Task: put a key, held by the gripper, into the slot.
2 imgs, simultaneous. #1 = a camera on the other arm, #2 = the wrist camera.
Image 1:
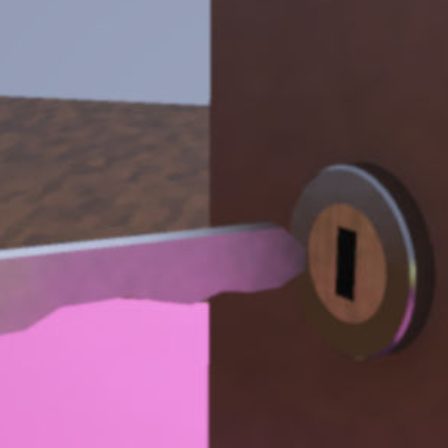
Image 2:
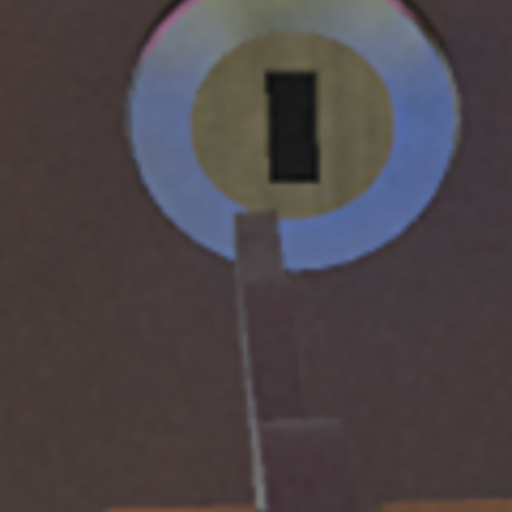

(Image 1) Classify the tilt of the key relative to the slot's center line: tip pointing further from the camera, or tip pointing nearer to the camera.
nearer
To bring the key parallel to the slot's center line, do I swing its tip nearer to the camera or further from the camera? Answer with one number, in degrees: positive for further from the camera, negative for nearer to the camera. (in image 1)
3
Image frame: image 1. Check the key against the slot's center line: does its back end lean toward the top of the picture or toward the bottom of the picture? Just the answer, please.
up
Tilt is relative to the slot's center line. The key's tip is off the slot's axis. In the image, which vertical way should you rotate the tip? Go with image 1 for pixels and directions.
Up
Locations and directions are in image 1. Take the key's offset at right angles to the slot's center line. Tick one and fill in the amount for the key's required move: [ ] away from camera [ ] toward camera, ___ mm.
Away from camera, 3 mm
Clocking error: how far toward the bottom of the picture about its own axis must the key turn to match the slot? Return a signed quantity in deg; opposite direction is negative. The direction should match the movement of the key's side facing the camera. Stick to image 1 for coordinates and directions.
0
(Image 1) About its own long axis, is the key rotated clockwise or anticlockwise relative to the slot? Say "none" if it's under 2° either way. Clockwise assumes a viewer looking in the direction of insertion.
none
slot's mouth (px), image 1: (346, 263)
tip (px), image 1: (298, 256)
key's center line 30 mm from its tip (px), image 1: (18, 291)
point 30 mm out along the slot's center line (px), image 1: (100, 312)
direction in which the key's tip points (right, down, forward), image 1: [0.82, -0.12, 0.56]
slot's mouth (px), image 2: (292, 127)
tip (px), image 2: (253, 226)
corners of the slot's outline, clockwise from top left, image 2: (264, 70), (317, 69), (319, 182), (268, 183)
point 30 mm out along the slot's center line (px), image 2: (293, 369)
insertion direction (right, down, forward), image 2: [-0.03, -0.45, 0.89]
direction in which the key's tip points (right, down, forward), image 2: [-0.10, -0.47, 0.88]
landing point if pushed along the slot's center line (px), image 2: (255, 167)
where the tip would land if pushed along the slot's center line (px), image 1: (361, 244)
